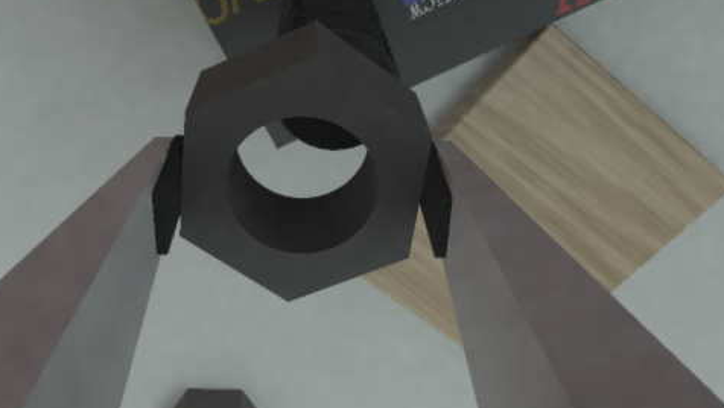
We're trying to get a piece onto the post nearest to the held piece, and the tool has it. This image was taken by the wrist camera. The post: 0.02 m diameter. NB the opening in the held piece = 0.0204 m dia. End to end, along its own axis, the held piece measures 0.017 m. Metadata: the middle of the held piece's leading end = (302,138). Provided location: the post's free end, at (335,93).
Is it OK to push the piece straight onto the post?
No. Shift the piece 5.3 mm right and 6.9 mm towards the camera. Then guide it straight on.
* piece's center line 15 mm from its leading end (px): (301,181)
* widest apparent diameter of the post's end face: 120 px
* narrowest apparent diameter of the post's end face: 114 px
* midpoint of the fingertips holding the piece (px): (302,163)
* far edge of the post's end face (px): (337,148)
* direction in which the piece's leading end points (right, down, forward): [0.02, -0.44, 0.90]
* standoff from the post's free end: 0.7 mm
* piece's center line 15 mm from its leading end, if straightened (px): (301,180)
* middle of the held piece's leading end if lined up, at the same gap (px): (335,94)
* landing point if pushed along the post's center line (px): (302,136)
